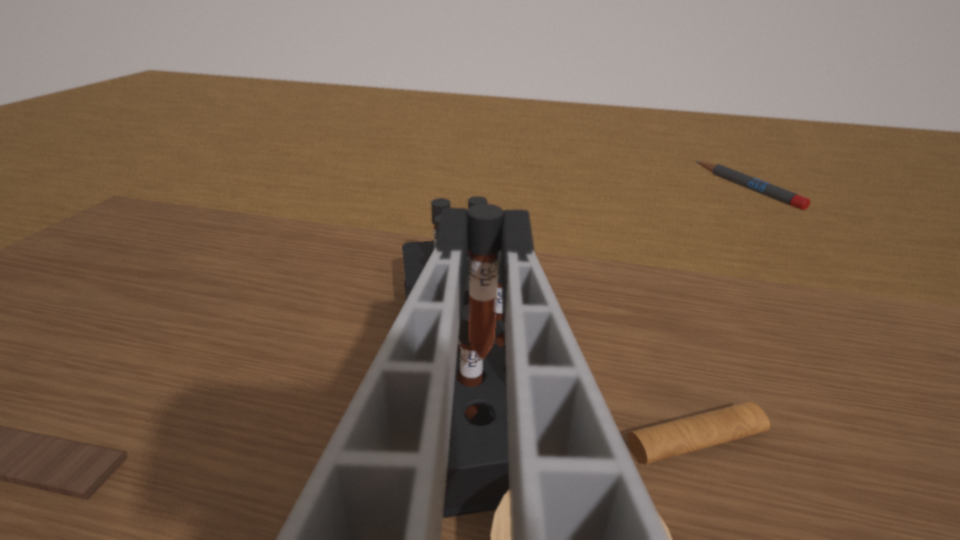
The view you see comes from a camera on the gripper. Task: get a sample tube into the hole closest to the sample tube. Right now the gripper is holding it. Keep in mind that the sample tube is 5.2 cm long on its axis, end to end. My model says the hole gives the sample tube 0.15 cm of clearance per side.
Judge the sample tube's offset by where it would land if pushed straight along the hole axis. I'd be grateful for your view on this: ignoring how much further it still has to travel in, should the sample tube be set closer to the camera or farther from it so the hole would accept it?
closer
